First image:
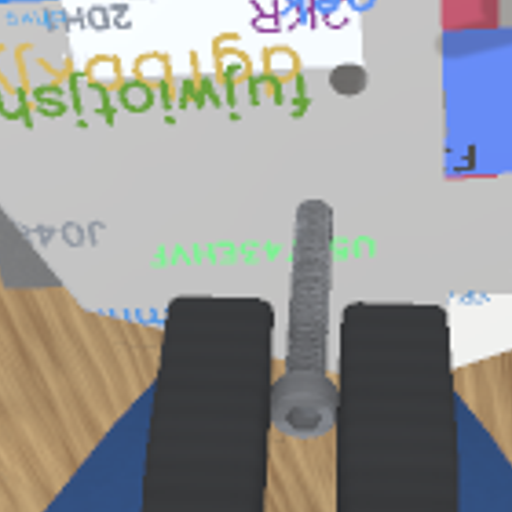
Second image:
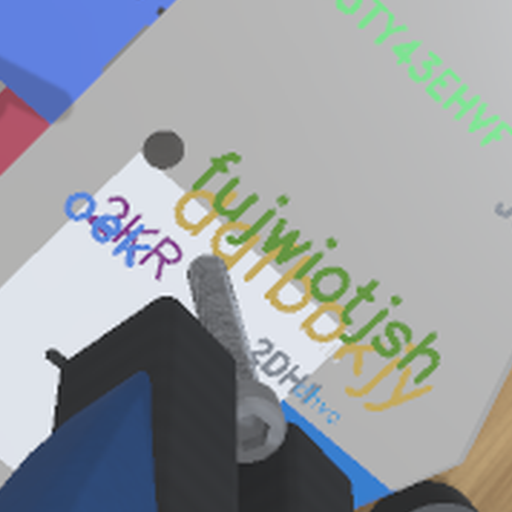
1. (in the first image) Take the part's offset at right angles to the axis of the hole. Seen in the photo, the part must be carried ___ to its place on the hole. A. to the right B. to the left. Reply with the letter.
A
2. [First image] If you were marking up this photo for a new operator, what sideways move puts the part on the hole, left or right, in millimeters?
Right, 2.5 mm
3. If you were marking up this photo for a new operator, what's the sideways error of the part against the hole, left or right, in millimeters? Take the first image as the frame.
Left, 2.5 mm
